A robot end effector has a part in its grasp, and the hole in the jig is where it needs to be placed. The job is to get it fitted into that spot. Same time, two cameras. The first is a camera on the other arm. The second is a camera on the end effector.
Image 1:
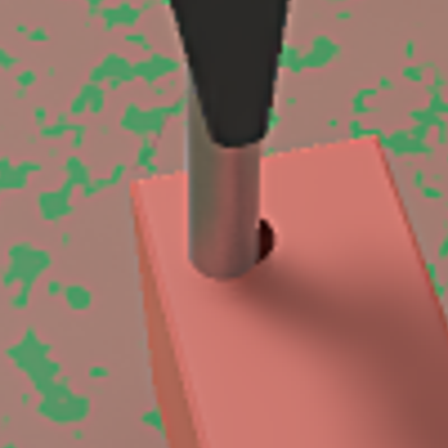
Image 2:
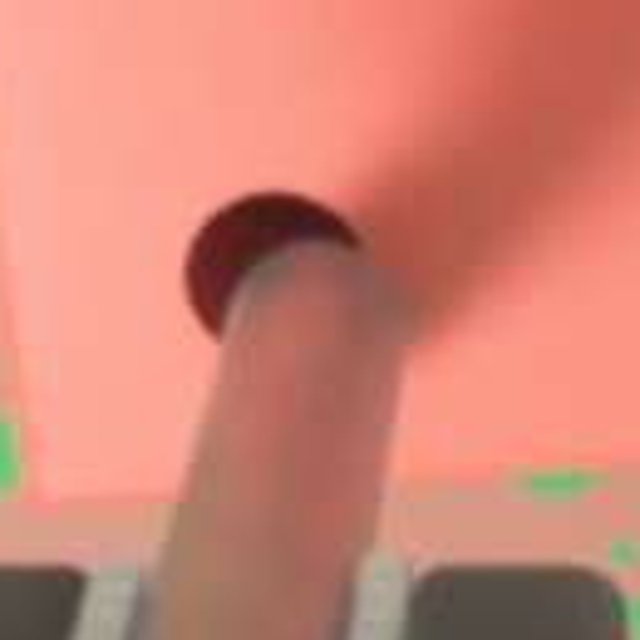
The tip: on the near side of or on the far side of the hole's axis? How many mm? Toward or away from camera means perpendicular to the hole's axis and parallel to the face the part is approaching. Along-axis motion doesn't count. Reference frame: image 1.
near side, 1.7 mm
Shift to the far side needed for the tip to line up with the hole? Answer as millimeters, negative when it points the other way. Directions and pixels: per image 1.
+1.7
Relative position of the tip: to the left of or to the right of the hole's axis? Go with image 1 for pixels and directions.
left
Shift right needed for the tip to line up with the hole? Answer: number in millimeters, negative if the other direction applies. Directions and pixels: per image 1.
+1.7
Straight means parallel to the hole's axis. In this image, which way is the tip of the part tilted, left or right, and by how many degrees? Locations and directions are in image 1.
Left, 3 degrees
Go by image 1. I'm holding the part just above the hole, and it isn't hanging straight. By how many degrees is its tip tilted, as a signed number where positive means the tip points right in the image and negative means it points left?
-3°
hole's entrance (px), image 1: (239, 239)
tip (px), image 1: (223, 252)
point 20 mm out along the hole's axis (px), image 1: (232, 98)
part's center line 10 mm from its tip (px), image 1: (223, 184)
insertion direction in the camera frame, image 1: [-0.05, 0.62, 0.78]
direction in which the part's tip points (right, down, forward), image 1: [-0.09, 0.63, 0.77]
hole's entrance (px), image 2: (276, 278)
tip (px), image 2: (320, 328)
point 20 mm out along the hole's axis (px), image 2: (225, 502)
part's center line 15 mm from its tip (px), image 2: (286, 475)
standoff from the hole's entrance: 0.3 mm
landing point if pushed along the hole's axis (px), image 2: (320, 325)
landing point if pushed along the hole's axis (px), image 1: (223, 254)
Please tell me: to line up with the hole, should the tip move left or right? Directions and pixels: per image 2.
left
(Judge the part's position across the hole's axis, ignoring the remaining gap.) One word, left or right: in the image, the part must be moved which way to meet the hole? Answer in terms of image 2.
left
